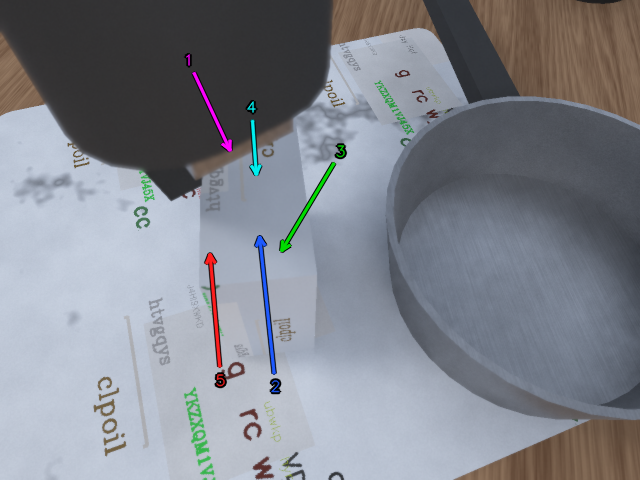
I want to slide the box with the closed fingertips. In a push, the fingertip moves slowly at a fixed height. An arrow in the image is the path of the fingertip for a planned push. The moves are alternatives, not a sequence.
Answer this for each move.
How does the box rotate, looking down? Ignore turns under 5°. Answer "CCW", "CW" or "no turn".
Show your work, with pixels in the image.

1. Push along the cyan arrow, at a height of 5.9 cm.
Center of mass: (261, 240)
Path: (252, 121) to (256, 174)
Looking along the push, its line passes 0.1 cm left of the center of mass.
That leaves almost no lever to turn it.
Answer: no turn

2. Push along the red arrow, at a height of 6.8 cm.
Center of mass: (261, 240)
Path: (219, 366) to (210, 254)
Looking along the push, its line passes 2.0 cm left of the center of mass.
Pushing on the left turns it clockwise.
Answer: CW
